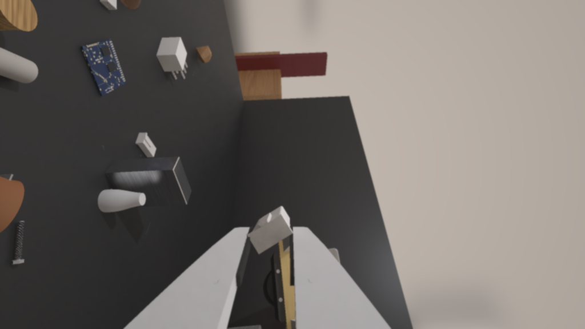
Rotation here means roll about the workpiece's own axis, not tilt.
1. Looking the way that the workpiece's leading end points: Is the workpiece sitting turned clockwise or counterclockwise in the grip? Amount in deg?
31.3° counterclockwise

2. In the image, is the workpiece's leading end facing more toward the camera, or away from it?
Away

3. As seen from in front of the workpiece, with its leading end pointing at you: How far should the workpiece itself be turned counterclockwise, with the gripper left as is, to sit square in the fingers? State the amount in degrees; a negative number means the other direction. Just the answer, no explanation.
31.3

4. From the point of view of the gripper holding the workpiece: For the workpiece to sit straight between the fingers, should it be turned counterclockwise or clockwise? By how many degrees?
31.3° clockwise
